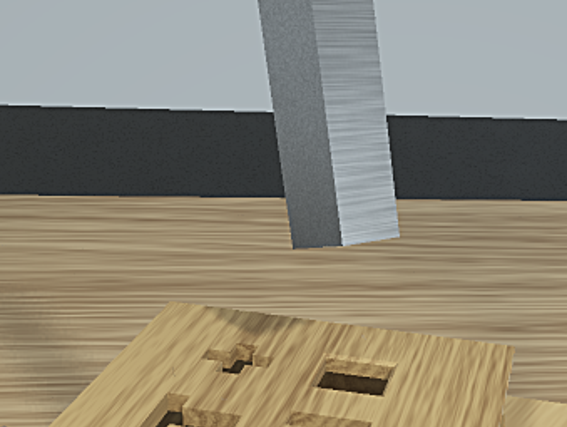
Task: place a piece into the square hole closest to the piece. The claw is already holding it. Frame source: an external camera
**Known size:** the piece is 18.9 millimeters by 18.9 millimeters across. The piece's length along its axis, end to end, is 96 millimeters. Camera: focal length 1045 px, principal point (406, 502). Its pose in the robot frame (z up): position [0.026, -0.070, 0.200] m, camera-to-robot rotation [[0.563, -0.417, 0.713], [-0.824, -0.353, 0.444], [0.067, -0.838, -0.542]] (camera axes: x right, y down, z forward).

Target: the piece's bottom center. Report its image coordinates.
(346, 242)
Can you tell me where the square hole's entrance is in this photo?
(352, 373)
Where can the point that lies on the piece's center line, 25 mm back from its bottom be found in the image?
(332, 136)
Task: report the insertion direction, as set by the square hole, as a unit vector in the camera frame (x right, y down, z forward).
[-0.07, 0.84, 0.54]
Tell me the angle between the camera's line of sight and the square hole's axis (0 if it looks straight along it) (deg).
64
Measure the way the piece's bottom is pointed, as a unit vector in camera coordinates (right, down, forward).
[0.11, 0.95, 0.29]
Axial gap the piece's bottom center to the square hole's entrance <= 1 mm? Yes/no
no
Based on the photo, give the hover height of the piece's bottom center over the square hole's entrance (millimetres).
36.9
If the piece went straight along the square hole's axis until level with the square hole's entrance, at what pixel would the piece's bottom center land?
(341, 377)
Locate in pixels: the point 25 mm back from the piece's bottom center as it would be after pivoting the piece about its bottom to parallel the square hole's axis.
(349, 139)
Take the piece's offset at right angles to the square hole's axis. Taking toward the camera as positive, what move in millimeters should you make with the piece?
-2.3 mm
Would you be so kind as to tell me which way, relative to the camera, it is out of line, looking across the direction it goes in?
Toward the camera
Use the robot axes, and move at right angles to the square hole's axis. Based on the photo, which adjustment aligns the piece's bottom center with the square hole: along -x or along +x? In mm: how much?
3.7 mm +x
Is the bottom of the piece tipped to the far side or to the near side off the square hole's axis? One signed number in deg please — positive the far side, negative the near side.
-16
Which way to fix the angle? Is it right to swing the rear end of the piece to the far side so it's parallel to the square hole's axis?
no
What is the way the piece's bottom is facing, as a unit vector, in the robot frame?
[-0.12, -0.30, -0.95]
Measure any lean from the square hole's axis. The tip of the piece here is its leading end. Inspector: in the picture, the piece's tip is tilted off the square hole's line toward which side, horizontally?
Right
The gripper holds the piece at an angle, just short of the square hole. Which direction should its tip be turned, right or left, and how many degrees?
Left, 10 degrees
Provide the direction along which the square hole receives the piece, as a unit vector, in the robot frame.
[0.00, 0.00, -1.00]
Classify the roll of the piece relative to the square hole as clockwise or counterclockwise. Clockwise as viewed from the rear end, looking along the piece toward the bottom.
clockwise
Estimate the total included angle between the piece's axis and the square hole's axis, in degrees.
19
